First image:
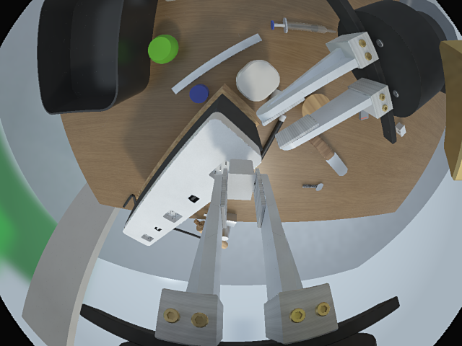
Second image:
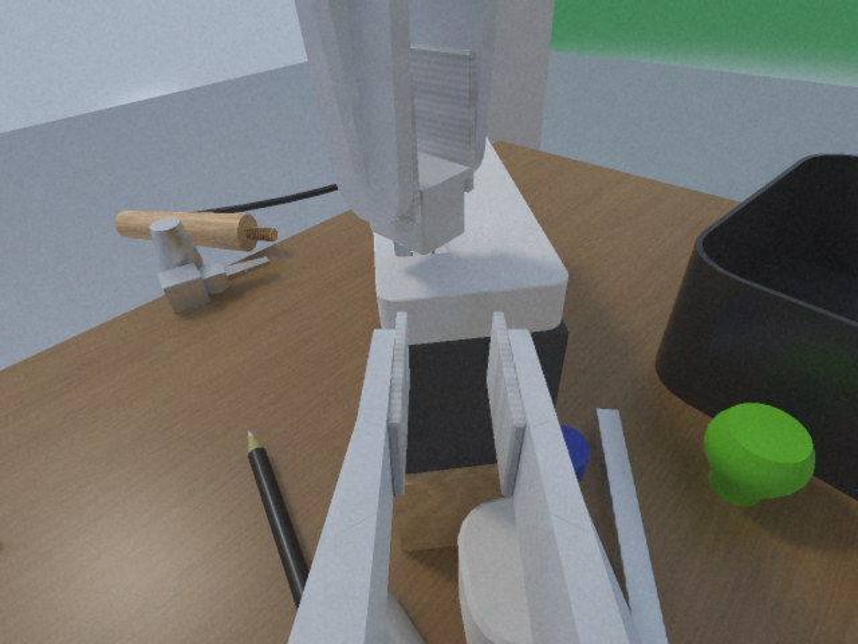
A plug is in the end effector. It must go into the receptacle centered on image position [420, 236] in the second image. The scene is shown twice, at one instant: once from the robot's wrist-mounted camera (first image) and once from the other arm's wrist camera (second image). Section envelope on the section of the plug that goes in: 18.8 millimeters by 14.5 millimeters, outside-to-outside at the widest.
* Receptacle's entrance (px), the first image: (224, 173)
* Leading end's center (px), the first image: (239, 171)
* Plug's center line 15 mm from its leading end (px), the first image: (240, 186)
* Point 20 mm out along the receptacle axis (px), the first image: (222, 192)
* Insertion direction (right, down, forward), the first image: [0.01, -0.61, 0.79]
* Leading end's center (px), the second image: (417, 231)
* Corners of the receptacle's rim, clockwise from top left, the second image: (391, 222), (442, 218), (452, 252), (395, 257)
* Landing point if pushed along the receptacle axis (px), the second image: (419, 265)
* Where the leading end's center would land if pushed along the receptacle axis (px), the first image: (239, 162)
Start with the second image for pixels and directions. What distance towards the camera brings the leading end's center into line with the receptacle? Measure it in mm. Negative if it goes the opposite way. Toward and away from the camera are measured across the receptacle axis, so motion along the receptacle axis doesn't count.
-14
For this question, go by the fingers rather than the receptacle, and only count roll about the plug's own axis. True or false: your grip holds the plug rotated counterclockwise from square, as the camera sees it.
False
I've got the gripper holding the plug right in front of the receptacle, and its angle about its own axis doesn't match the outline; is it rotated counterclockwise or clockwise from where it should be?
It's rotated 40° counterclockwise from where it should be.
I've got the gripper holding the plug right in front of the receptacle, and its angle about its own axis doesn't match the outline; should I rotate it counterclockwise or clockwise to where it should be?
Rotate it 40° clockwise.
